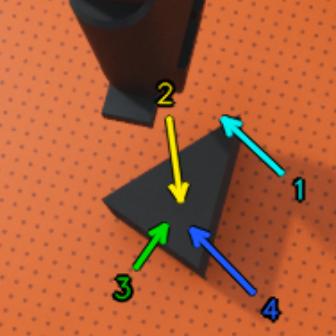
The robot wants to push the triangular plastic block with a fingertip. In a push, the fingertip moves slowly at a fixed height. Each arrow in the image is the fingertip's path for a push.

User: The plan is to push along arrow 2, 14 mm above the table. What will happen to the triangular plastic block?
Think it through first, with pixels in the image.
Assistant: The push goes from (169, 118) to (180, 199).
In the image, it goes mostly down.
The center of mass is at (183, 201).
The push's line passes through the center of mass.
Pushing down, through the center of mass, slides it with almost no turn.
Answer: It slides along with almost no turn.
